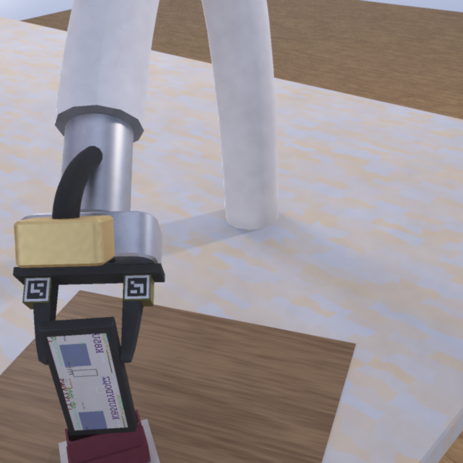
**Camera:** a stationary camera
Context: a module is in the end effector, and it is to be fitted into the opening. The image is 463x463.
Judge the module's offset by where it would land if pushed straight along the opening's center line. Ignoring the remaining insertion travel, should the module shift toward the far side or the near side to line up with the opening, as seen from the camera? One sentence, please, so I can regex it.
It should shift toward the far side.
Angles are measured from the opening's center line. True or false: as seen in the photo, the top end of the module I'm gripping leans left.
True
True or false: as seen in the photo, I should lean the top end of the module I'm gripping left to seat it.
False
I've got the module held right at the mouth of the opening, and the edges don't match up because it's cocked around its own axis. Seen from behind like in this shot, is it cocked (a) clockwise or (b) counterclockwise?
a
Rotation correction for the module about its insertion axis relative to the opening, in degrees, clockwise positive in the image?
-18
